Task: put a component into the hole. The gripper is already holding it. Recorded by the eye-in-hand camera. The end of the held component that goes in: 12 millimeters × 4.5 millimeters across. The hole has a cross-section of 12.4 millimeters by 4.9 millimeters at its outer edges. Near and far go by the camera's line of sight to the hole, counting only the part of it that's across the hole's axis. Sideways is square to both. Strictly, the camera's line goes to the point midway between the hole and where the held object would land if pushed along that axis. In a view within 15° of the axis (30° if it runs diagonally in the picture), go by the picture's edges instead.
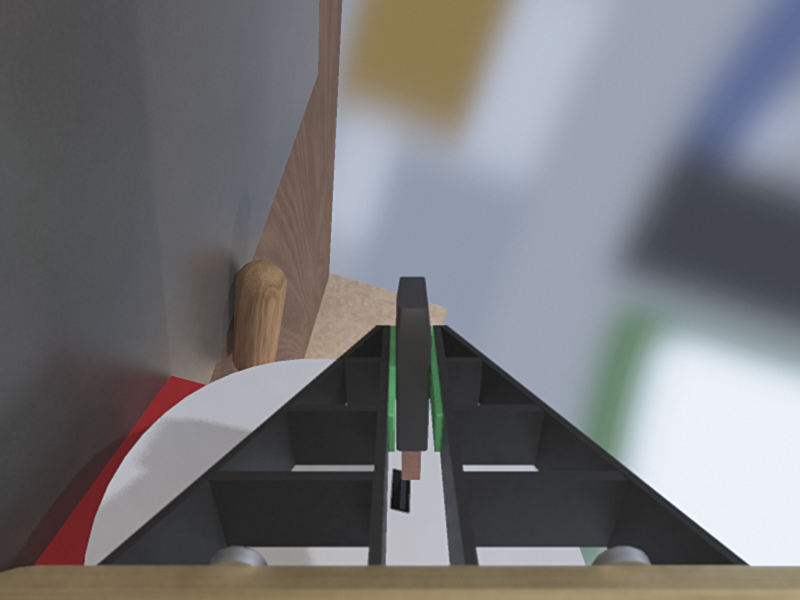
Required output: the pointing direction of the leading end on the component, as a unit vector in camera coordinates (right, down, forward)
[0.00, 0.88, 0.48]
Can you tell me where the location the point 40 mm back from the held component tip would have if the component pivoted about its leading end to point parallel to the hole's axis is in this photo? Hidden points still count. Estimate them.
(471, 334)
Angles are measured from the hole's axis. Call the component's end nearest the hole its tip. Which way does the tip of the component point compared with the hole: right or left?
Right
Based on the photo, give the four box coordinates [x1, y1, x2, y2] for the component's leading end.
[401, 443, 420, 480]
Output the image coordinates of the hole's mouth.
(400, 490)
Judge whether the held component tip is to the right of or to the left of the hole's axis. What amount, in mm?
Left, 1.0 mm
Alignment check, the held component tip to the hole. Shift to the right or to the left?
Right
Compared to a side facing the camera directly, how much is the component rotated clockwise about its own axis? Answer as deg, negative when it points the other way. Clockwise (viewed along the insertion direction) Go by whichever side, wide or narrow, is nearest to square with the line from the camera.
-1.8
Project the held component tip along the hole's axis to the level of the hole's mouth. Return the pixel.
(397, 488)
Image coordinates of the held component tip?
(410, 461)
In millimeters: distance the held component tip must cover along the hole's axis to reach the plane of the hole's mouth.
10.9 mm
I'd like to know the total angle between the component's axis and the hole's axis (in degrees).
17.8°
